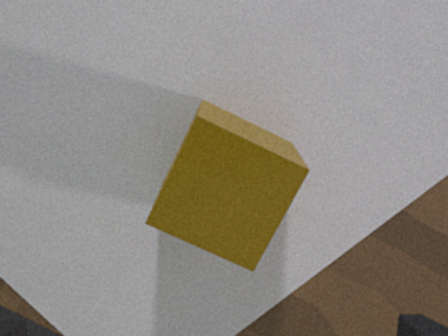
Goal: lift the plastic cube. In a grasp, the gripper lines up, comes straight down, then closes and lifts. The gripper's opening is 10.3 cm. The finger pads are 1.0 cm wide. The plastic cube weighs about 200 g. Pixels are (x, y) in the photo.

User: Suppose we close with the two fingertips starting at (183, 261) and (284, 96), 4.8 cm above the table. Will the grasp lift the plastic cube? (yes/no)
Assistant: yes
